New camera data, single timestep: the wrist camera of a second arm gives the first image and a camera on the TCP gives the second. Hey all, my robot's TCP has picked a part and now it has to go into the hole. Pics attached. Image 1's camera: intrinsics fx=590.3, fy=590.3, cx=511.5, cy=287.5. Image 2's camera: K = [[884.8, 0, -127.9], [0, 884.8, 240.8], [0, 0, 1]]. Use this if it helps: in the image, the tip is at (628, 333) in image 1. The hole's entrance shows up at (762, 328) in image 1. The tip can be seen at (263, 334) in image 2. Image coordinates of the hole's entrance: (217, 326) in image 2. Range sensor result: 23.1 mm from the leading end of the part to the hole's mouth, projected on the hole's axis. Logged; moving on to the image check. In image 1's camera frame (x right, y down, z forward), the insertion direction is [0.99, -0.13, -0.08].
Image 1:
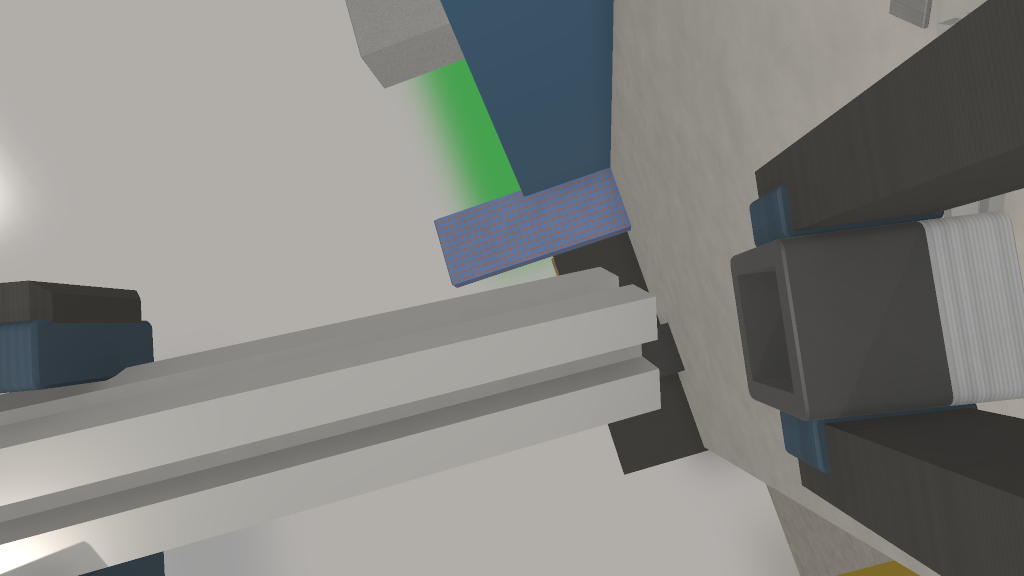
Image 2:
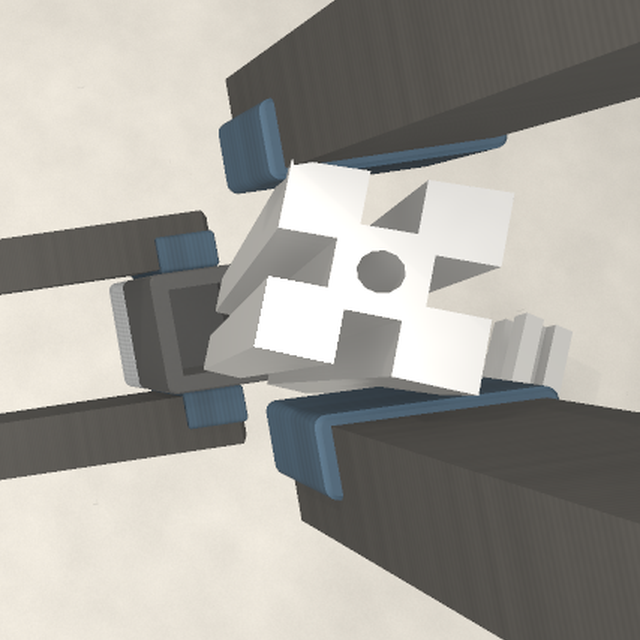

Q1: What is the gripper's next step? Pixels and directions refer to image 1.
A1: Swing the part's rear end 7 degrees up in the image and 18 degrees farther from the camera, pivoting on its tip. Roll it 22 degrees counterclockwise, as seen from its rear end. Shift the part 1.8 mm down in the image and 0.6 mm farther from the camera. Then slide it straight in.

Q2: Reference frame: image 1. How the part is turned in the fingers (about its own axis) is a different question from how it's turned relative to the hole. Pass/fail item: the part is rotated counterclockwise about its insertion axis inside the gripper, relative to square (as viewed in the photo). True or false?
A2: False

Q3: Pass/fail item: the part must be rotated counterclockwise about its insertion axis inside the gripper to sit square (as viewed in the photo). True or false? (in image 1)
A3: True

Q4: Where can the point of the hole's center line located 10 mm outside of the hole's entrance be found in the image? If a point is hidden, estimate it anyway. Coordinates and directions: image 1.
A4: (704, 335)

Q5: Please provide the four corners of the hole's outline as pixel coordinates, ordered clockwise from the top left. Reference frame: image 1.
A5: (737, 275), (774, 265), (794, 393), (752, 380)

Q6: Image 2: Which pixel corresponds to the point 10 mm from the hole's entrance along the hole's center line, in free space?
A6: (236, 326)

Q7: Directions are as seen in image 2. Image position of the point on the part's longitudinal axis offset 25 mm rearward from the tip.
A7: (278, 326)

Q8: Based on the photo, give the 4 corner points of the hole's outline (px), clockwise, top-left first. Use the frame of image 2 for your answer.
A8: (168, 289), (251, 277), (268, 363), (183, 376)

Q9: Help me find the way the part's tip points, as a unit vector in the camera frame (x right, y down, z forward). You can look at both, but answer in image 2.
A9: [0.30, 0.16, 0.94]

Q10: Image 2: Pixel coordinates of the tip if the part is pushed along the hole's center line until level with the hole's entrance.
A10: (217, 334)

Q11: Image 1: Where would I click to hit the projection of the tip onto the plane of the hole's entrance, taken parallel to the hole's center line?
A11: (762, 317)

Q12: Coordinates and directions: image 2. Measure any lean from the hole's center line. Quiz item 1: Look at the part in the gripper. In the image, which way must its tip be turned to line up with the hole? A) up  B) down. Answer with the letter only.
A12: A
